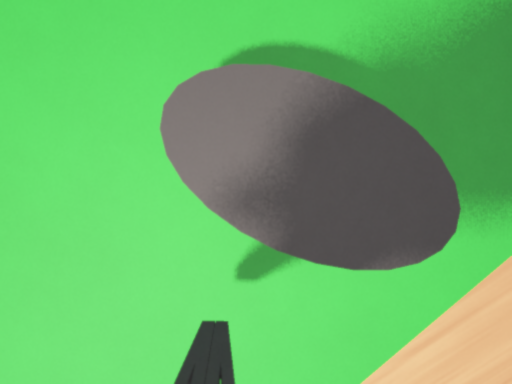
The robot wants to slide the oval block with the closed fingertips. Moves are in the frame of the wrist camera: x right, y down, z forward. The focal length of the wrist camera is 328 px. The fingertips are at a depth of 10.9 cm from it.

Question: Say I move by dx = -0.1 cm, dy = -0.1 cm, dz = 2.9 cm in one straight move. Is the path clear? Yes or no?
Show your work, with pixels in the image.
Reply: Path of the gripper's tip: (215, 327) to (222, 296)
Height above the table: 2.2 cm to -0.7 cm
After 2.1 cm, a finger hits the table at (220, 309).
Answer: No
